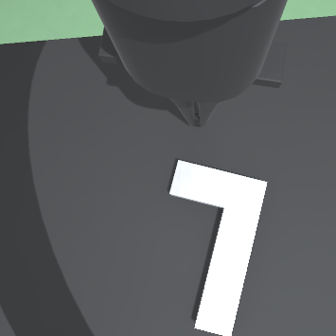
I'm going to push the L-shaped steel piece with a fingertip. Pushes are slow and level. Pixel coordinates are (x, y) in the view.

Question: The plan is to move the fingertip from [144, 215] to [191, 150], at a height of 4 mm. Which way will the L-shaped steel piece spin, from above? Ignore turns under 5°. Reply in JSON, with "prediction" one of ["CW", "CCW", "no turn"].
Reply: {"prediction": "CW"}
